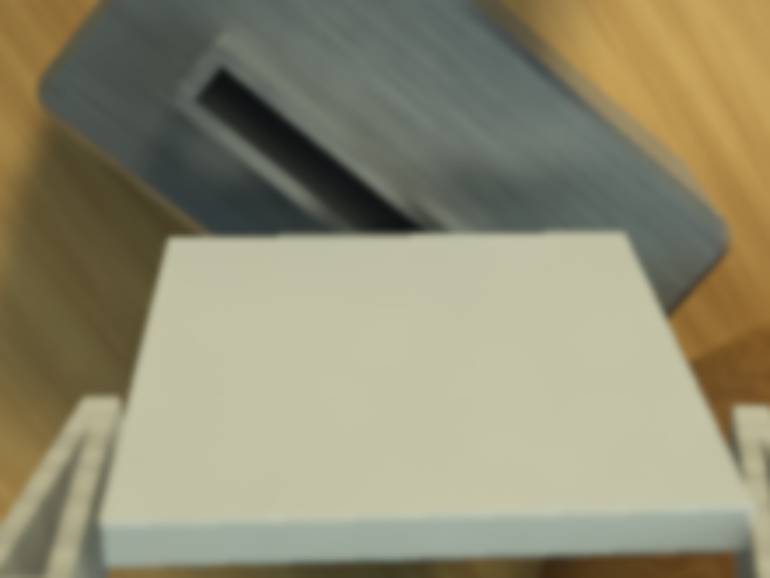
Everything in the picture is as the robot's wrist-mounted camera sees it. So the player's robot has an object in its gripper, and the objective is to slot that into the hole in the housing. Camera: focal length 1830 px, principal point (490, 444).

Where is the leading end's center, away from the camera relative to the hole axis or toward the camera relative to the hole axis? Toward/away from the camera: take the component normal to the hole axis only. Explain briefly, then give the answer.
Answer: Leading end at (398, 252), hole at (387, 227)
Gap along the axis ≈ 6.1 mm
Pushed straight in, it lands at (397, 235)
Its miss has a component of 8.3 px away from the camera
Scale that way ≈ 9.57 px/mm
Offset = 8.3 / 9.57 = 0.9 mm
Final answer: away
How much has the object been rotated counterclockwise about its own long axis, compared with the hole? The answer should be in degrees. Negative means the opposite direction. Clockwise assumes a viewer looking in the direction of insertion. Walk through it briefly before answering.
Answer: Across its leading end, its midline runs from (170, 255) to (622, 248)
Matched to the hole, that would run from (217, 109) to (565, 383)
So it's rolled about 40° counterclockwise
Final answer: 40
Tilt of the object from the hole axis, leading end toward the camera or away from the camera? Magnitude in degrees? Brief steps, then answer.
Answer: Leading end at (398, 252)
50 mm back along its center line: (423, 467)
If it were straight, that would be at (412, 443)
The difference has a component of 25.0 px away from the camera
At about 12.57 px/mm, that's 25.0 / 12.57 = 2.0 mm
Its back end leans asin(2.0 / 50) = 2° that way, so its leading end points toward the camera
Final answer: toward, 2°
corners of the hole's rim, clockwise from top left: (221, 64), (569, 346), (540, 378), (192, 100)
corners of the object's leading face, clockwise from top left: (169, 238), (623, 232), (621, 265), (171, 272)
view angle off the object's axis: 19°
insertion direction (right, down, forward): [-0.07, -0.38, 0.92]
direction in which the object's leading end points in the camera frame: [-0.08, -0.41, 0.91]
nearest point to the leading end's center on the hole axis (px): (388, 244)
